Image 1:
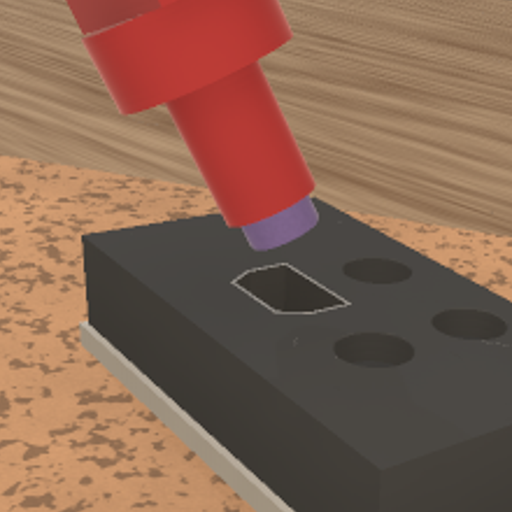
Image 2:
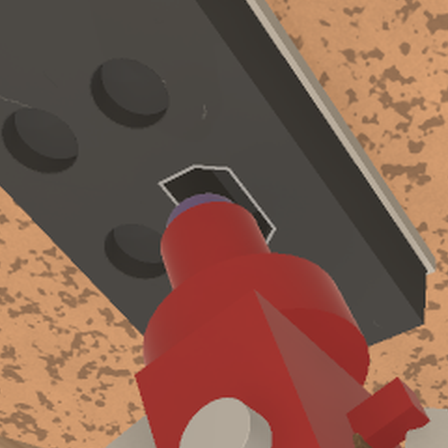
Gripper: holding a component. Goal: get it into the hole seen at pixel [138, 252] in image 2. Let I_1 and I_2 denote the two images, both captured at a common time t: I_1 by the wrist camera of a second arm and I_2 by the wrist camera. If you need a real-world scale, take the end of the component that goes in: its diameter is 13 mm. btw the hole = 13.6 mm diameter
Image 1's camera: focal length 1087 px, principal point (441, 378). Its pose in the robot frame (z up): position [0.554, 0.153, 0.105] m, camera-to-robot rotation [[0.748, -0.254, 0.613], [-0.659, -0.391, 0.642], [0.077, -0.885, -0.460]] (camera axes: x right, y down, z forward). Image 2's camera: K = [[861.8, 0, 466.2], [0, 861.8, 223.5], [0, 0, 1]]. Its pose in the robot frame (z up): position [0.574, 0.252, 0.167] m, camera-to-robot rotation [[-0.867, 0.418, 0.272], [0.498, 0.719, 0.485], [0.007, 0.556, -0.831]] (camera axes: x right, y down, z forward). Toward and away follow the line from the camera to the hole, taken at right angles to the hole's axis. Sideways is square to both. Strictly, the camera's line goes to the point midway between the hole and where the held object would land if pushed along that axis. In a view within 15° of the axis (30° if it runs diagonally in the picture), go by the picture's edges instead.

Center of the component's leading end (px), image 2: (203, 222)
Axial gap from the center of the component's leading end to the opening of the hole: 13.6 mm
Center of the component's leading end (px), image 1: (285, 233)
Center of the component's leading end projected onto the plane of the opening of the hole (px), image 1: (285, 304)
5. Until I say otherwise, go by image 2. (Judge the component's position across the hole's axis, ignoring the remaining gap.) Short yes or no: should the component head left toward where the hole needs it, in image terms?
Yes
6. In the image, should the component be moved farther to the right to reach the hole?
No
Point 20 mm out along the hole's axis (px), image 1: (382, 171)
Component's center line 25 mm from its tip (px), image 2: (239, 313)
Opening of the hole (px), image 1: (377, 269)
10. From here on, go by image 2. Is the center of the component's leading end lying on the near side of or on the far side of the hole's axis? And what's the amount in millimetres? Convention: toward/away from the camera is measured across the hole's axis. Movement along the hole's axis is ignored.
23.9 mm to the near side
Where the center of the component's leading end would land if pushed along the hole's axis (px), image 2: (220, 182)
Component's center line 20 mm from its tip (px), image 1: (233, 127)
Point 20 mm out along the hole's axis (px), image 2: (104, 316)
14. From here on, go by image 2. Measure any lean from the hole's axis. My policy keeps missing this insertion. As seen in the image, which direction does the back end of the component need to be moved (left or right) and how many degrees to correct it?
Left, 25 degrees
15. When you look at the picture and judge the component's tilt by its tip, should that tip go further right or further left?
The tip should go further right.
